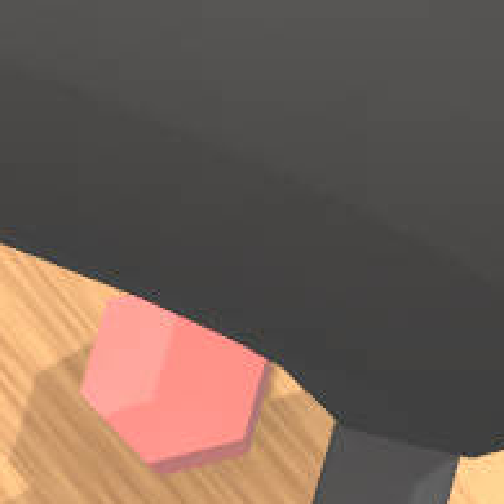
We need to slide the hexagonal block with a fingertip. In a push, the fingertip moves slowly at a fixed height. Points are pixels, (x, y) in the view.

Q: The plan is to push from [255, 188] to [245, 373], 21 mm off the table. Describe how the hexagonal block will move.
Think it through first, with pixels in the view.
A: In the view, it goes mostly down.
The center of mass is at [179, 379].
The push's line passes right of the center of mass.
Pushing down, right of the center of mass, turns it clockwise.
Answer: It slides, and turns clockwise by about 30° (seen from above).
